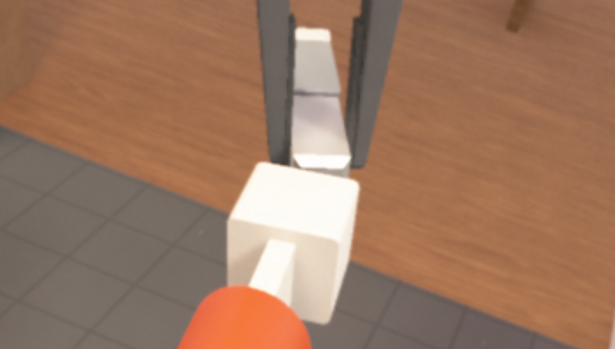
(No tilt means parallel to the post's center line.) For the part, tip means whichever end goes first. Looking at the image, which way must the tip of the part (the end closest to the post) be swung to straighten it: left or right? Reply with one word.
left

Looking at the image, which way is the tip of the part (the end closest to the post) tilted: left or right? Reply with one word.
right

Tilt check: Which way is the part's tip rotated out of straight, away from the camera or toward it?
The tip is rotated 2.4° away from the camera.

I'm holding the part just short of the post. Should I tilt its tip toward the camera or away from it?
Toward the camera.

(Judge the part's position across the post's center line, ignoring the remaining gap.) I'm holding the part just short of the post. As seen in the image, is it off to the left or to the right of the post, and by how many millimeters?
To the left, 5.2 mm

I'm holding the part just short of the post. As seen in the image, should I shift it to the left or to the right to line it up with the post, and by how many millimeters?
To the right, 5.2 mm

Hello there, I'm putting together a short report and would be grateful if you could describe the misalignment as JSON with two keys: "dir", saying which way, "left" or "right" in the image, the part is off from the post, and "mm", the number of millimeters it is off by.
{"dir": "left", "mm": 5.2}

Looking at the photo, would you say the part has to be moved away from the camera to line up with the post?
Yes
